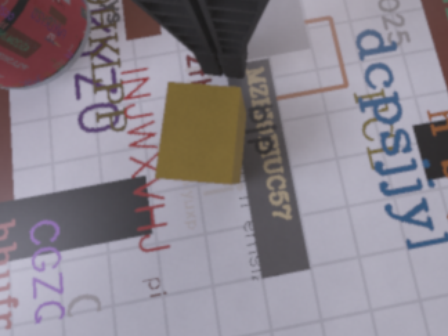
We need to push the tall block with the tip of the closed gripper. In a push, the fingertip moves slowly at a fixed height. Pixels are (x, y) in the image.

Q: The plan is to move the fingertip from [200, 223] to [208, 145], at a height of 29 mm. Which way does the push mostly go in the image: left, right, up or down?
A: up

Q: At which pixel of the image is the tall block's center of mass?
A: [209, 140]

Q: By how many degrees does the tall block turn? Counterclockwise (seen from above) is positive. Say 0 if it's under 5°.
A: 0
